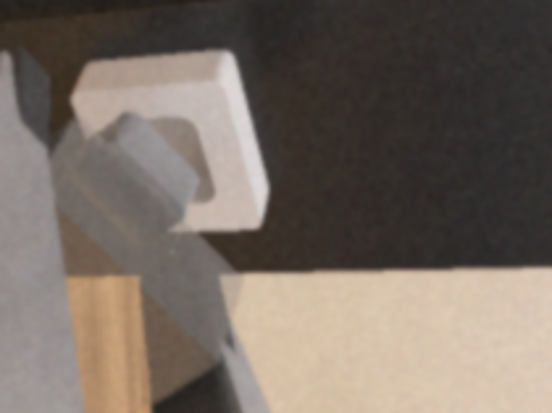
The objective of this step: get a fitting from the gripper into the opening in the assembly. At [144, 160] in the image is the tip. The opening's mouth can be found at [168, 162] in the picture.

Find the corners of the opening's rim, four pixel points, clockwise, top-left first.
[115, 120], [193, 115], [219, 202], [145, 206]

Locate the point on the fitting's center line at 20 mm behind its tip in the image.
[100, 247]

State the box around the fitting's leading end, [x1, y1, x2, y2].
[87, 106, 201, 211]

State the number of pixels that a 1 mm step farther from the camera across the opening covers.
5.5

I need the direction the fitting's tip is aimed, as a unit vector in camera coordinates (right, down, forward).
[0.25, -0.50, 0.83]

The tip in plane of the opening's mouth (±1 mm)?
No

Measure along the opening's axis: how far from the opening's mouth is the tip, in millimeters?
6.2 mm

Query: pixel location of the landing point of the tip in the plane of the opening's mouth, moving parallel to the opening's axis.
[155, 129]

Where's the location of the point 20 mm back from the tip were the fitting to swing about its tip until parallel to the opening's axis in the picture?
[104, 275]

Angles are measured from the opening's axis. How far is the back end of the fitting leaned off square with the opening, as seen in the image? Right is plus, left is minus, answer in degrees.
-4°

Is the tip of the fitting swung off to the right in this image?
Yes.

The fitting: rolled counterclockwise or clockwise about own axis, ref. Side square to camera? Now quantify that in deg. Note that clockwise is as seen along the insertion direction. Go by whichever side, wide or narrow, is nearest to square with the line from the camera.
21 deg clockwise

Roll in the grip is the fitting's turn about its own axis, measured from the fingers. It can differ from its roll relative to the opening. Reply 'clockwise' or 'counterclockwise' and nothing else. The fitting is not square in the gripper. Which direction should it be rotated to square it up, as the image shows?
clockwise

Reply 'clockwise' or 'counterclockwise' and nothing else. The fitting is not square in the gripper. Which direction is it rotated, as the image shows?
counterclockwise

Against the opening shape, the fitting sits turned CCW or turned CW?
CCW

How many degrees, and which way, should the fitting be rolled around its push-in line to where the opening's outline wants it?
33° clockwise.

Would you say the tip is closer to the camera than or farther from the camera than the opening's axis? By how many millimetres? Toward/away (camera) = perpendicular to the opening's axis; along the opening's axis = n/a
4.9 mm closer

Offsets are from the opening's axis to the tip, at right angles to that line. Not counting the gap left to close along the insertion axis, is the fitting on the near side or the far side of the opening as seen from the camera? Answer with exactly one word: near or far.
near

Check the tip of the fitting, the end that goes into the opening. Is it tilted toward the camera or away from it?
Away from it

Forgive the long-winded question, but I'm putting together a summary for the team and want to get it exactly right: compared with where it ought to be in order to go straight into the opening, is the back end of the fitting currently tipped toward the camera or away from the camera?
Toward
